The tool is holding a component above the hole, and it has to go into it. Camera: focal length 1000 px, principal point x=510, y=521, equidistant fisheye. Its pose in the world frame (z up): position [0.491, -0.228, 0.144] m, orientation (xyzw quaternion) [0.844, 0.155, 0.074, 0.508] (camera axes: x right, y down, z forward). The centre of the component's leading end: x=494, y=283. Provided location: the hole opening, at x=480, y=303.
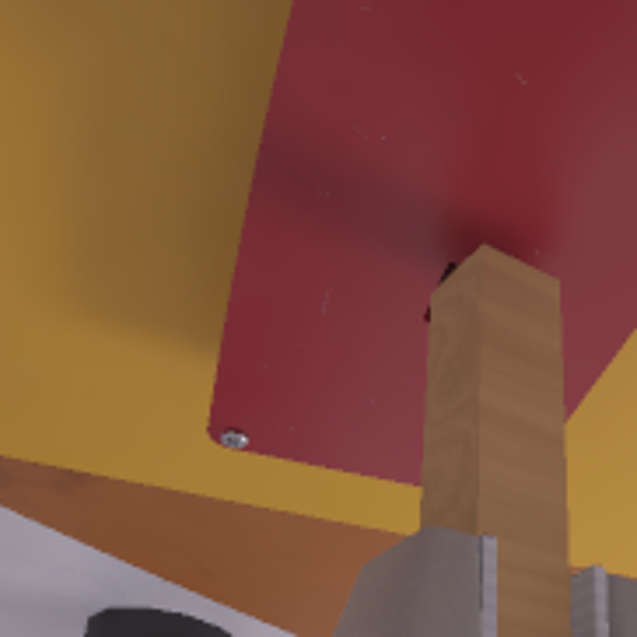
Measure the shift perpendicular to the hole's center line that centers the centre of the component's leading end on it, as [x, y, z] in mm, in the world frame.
[0.5, -8.6, 0.0]
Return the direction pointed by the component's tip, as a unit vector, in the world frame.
[-0.04, 0.01, -1.00]
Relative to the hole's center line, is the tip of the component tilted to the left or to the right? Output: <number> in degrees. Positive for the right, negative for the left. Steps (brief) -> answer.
Tip at x=494, y=283
30 mm back along its center line: x=493, y=464
If it were straight, that would be at x=485, y=461
The difference has a component of 8.6 px to the right
At about 7.9 px/mm, that's 8.6 / 7.9 = 1.1 mm
Its tail end leans asin(1.1 / 30) = 2° that way, so its tip points to the left
Answer: -2
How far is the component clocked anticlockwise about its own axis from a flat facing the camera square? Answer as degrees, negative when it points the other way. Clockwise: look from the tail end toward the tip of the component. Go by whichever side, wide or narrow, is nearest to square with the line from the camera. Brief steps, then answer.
Across its tip, its midline runs from x=460, y=267 to x=528, y=298
Square to the camera, that would run from x=453, y=283 to x=536, y=283
So it's rolled about 35° clockwise
Answer: -35
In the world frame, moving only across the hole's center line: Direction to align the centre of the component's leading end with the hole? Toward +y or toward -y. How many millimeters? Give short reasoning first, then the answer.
Move to the right ≈ -2.0 mm, along [0.96, 0.28, 0.00]
Move away from the viewer ≈ 8.4 mm, along [0.28, -0.96, 0.00]
y: -2.0 × 0.28 + 8.4 × -0.96 = -8.6 mm
Answer: -y, 8.6 mm
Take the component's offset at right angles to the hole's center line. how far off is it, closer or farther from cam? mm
closer, 8.4 mm
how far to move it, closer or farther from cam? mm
farther, 8.4 mm
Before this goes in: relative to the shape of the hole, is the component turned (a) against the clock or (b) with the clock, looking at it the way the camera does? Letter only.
b
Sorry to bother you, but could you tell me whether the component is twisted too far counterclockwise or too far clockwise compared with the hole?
Clockwise
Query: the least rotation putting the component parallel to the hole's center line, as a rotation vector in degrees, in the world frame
[-1, -2, 0]
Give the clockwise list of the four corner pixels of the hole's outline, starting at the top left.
x=448, y=261, x=541, y=285, x=509, y=341, x=422, y=320
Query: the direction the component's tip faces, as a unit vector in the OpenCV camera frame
[0.00, -0.89, 0.45]
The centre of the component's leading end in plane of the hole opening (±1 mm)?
No
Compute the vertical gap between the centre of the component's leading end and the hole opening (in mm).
3.3 mm
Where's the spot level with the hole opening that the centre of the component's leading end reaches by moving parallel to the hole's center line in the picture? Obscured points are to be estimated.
x=495, y=266
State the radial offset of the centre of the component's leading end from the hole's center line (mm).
8.7 mm
